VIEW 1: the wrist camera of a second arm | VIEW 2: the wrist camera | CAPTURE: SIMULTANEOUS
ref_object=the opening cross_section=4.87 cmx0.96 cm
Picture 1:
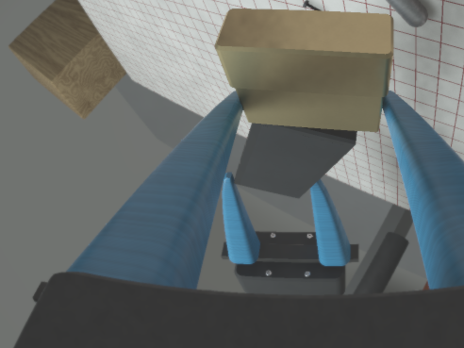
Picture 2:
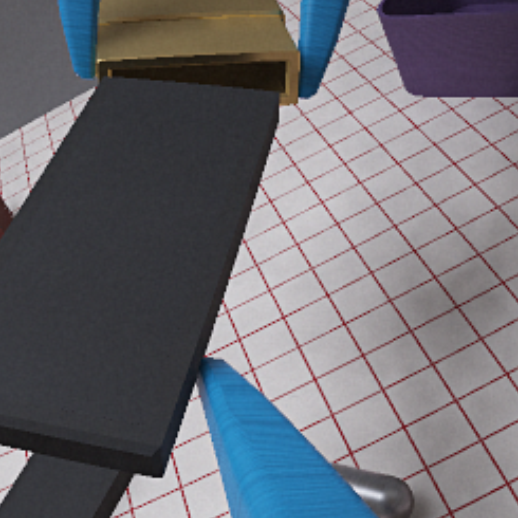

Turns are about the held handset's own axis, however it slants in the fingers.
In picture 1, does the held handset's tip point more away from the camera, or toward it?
Toward
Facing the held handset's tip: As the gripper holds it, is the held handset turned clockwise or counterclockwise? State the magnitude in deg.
8° clockwise
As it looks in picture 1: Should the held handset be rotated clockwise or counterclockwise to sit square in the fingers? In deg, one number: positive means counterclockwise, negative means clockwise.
8
